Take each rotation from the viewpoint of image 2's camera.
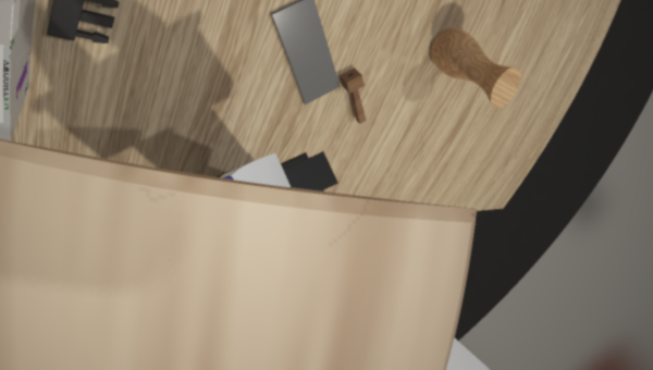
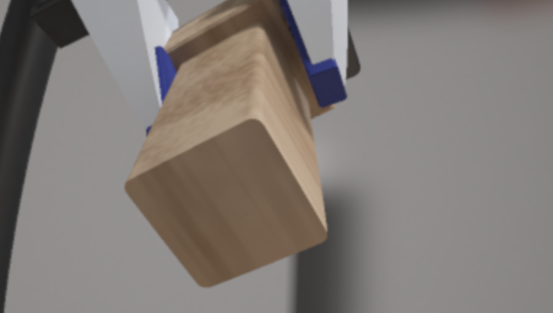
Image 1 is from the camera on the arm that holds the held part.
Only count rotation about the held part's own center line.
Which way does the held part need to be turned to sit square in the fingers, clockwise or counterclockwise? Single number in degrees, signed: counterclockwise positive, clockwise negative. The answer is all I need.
-8
